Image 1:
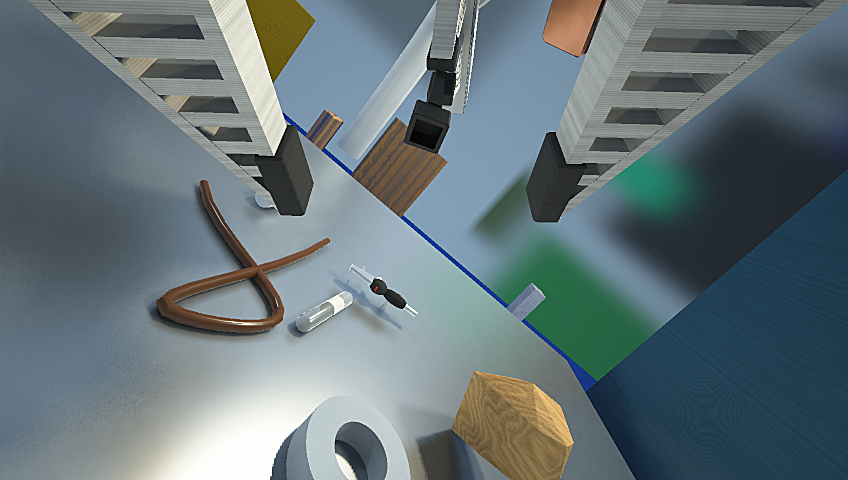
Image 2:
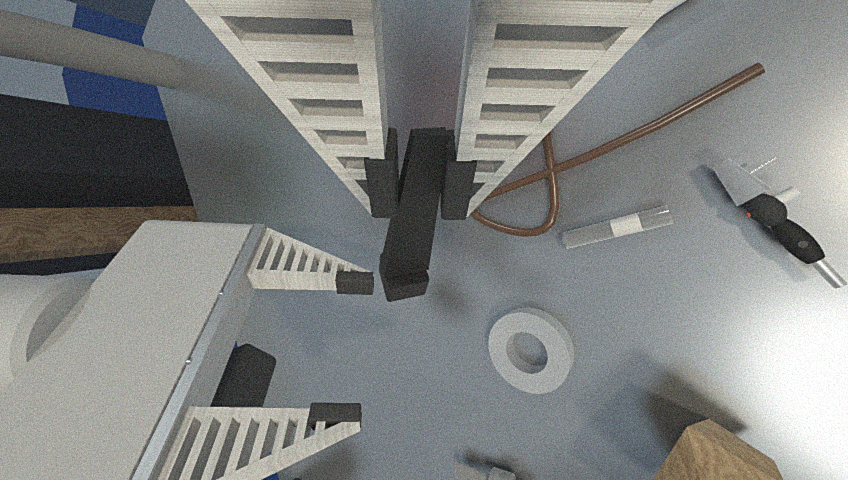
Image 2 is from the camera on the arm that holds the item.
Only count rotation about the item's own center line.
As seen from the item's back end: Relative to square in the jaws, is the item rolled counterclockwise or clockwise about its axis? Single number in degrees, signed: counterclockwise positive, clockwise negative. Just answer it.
+18
